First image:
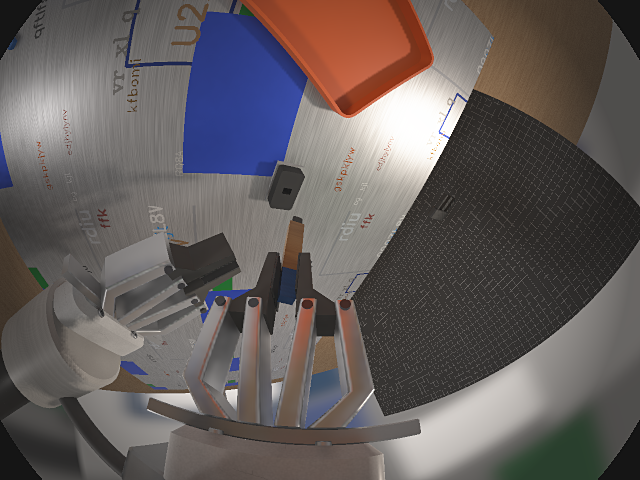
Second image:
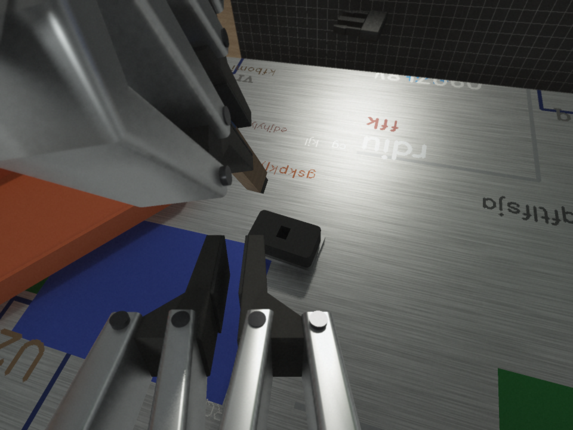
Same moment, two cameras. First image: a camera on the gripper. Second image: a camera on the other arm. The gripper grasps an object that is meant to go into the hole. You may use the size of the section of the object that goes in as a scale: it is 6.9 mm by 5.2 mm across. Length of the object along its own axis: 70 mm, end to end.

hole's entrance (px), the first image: (286,191)
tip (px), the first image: (297,218)
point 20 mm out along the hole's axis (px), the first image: (292,204)
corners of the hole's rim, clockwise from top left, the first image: (283,187), (292,189), (289,194), (281,193)
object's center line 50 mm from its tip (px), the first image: (289,270)
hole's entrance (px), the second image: (283,232)
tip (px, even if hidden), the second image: (262,187)
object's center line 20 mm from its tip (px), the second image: (250,172)
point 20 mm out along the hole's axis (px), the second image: (280,212)
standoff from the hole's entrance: 45.0 mm
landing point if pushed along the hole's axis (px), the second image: (272,236)
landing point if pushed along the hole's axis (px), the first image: (283,185)
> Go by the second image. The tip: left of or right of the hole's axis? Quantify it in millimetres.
left, 6.8 mm
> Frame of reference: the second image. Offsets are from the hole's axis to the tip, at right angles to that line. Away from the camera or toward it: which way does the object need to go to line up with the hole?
away
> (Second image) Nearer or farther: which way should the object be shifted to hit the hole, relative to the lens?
Farther
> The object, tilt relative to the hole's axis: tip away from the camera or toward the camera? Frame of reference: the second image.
away
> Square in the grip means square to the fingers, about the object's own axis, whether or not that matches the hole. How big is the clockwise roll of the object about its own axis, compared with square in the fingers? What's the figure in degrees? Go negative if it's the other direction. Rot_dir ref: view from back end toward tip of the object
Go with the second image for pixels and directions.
21.3
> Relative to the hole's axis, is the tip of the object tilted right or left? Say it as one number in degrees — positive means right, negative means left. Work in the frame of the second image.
10.1
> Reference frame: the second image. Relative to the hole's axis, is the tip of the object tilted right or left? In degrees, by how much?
right, 10.1 deg
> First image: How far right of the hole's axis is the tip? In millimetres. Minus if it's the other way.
-0.8
